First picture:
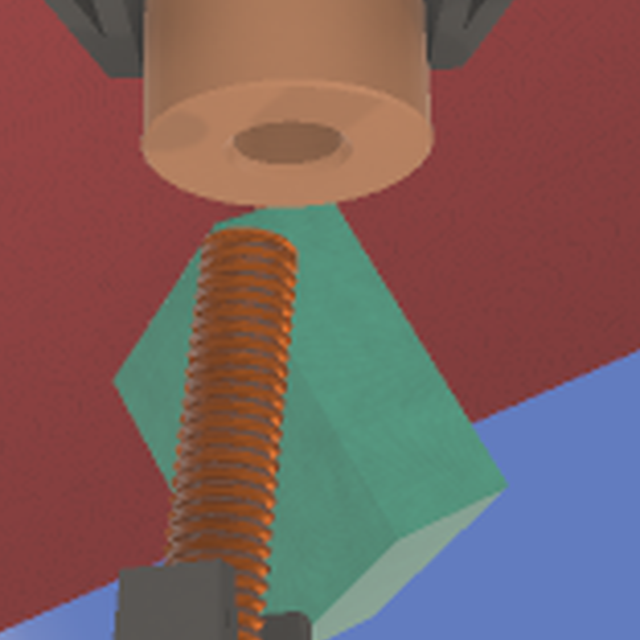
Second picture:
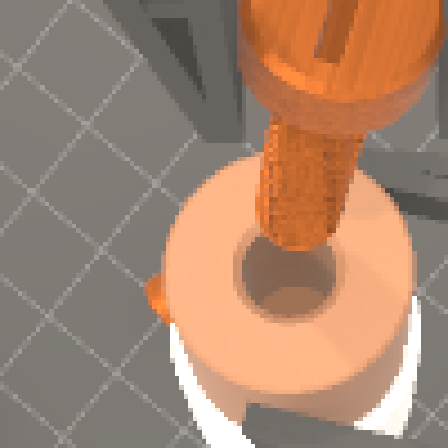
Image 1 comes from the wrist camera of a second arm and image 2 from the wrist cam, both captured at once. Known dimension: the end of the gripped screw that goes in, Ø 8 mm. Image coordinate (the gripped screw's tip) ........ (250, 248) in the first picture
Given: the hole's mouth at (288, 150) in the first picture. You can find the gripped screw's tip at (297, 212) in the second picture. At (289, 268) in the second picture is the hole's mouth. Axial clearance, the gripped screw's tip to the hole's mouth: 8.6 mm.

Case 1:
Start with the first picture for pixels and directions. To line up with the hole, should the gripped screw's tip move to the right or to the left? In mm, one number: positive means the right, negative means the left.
3
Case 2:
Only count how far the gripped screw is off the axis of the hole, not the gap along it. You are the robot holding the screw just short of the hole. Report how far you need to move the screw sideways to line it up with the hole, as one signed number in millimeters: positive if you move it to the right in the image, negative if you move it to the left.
+3 mm
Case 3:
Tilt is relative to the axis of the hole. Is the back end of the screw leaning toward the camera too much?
Yes
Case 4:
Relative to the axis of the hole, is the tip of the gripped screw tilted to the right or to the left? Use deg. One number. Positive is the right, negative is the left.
6
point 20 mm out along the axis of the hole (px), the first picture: (294, 385)
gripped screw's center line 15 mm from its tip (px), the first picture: (231, 426)
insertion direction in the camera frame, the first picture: [-0.04, -0.88, 0.48]
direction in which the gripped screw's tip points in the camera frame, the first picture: [0.06, -0.83, 0.55]
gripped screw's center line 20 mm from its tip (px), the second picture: (317, 126)
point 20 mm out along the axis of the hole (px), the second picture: (282, 209)
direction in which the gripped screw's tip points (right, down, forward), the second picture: [-0.13, 0.39, 0.91]
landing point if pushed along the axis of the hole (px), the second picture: (300, 237)
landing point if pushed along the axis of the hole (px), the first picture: (249, 151)
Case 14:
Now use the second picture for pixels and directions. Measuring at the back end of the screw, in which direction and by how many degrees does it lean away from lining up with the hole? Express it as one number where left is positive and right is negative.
-6°
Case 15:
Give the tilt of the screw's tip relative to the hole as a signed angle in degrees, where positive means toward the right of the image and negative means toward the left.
-6°
